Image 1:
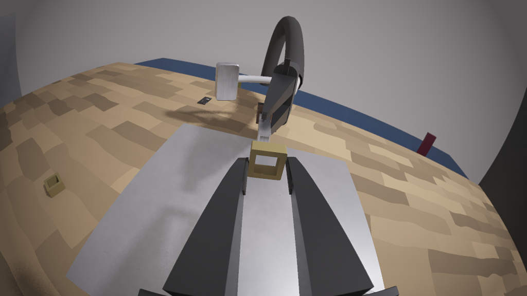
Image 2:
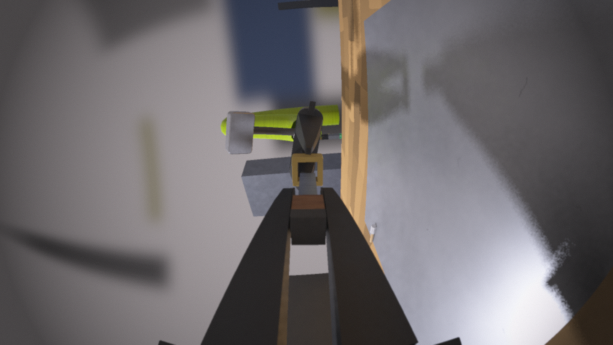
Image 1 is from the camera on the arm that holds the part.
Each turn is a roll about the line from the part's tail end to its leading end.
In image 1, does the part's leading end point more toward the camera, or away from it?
Away
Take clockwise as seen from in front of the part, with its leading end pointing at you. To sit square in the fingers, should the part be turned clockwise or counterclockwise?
Clockwise
